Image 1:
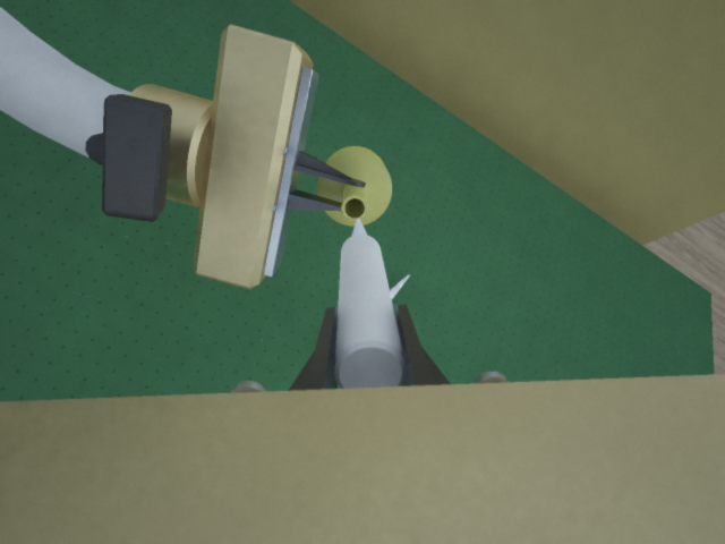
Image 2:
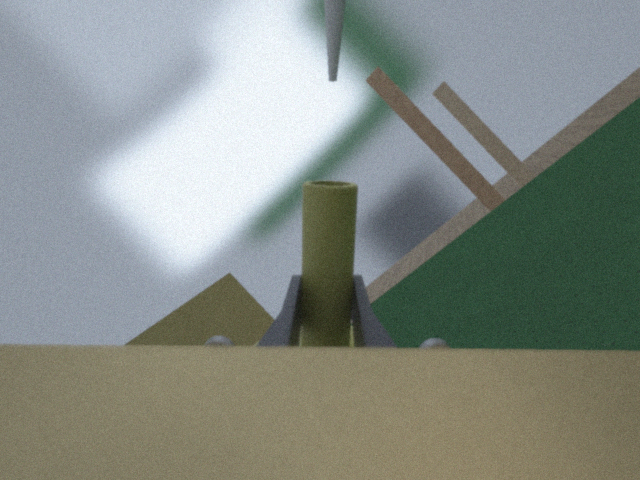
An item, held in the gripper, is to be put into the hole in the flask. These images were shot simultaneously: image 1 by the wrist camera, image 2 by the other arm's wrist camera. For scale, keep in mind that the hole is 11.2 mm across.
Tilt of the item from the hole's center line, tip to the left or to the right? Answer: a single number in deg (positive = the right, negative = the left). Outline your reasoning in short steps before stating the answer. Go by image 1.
Tip at (358, 220)
50 mm back along its center line: (361, 254)
If it were straight, that would be at (359, 254)
The difference has a component of 1.6 px to the right
At about 2.61 px/mm, that's 1.6 / 2.61 = 0.6 mm
Its tail end leans asin(0.6 / 50) = 1° that way, so its tip points to the left
=> -1
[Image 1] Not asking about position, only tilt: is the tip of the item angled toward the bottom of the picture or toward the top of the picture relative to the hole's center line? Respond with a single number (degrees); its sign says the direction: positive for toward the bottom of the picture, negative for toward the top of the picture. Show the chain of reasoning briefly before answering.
Tip at (358, 220)
50 mm back along its center line: (361, 254)
If it were straight, that would be at (359, 254)
The difference has a component of 0.2 px toward the bottom of the picture
At about 2.47 px/mm, that's 0.2 / 2.47 = 0.1 mm
Its tail end leans asin(0.1 / 50) = 0° that way
=> 0
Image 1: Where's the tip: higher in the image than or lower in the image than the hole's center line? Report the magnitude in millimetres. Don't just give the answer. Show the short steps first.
Tip at (358, 220), hole at (354, 208)
Gap along the axis ≈ 25.4 mm
Pushed straight in, it lands at (357, 208)
Its miss has a component of 0.5 px toward the bottom of the picture
Scale that way ≈ 1.78 px/mm
Offset = 0.5 / 1.78 = 0.3 mm
=> lower, 0.3 mm
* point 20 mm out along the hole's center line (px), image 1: (354, 217)
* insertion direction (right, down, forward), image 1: [-0.02, -0.37, 0.93]
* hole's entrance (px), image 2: (330, 183)
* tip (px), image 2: (332, 81)
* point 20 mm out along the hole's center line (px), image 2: (332, 103)
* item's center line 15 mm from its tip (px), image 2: (334, 13)
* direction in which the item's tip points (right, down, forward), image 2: [-0.02, 0.97, 0.25]
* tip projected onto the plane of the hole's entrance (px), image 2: (329, 182)
